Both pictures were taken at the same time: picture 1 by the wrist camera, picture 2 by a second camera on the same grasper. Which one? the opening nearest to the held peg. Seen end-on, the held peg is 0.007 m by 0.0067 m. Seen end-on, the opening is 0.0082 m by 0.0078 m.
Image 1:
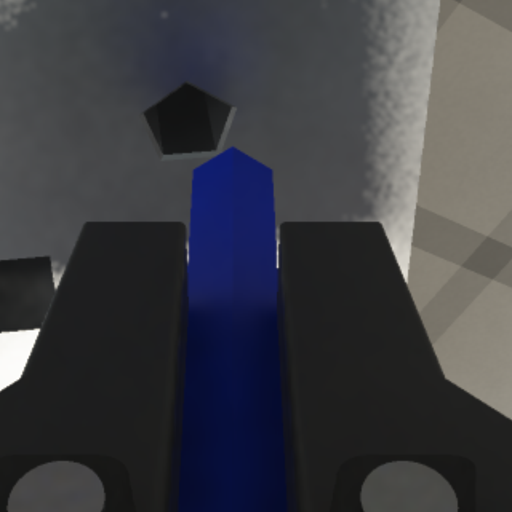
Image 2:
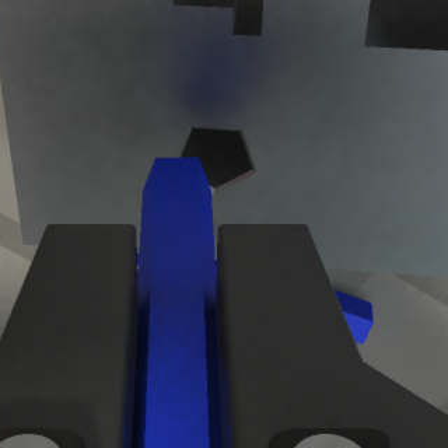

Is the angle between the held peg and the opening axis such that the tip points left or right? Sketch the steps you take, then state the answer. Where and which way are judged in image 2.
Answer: Tip at (177, 179)
30 mm back along its center line: (177, 421)
If it were straight, that would be at (124, 418)
The difference has a component of 52.6 px right
At about 13.66 px/mm, that's 52.6 / 13.66 = 3.9 mm
Its rear end leans asin(3.9 / 30) = 7° that way, so its tip points left
Final answer: Left
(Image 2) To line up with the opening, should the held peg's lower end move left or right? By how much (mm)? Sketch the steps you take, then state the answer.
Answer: Tip at (177, 179), opening at (214, 158)
Gap along the axis ≈ 6.6 mm
Pushed straight in, it lands at (184, 144)
Its miss has a component of 32.2 px left
Scale that way ≈ 9.29 px/mm
Offset = 32.2 / 9.29 = 3.5 mm
Final answer: 3.5 mm right
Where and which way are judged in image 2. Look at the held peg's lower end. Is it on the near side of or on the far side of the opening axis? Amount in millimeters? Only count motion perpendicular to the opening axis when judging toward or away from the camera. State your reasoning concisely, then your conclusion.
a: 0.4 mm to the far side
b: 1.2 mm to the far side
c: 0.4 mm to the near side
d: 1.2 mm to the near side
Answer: Image 2: tip at (177, 179), opening at (214, 158)
Image 1: tip at (232, 177), opening at (188, 124)
Let g be the gap along the axis, d the offset away from image 2's camera, and s the offset to the right in image 2
s ≈ -3.5 mm
In image 2 it looks 2.7 mm out along the axis: 0.57 g + 0.82 d + 0.03 s = 2.7
In image 1 it looks 5.3 mm out along the axis: 0.55 g - 0.8 d - 0.21 s = 5.3
Solving: g = 6.6 mm, d = -1.2 mm
Final answer: d
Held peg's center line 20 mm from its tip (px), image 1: (232, 341)
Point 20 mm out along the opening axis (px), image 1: (213, 266)
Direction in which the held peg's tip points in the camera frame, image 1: [0.00, -0.56, 0.83]
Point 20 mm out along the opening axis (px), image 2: (193, 284)
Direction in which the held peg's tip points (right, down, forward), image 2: [0.00, -0.56, 0.83]
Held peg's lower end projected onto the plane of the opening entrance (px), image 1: (223, 136)
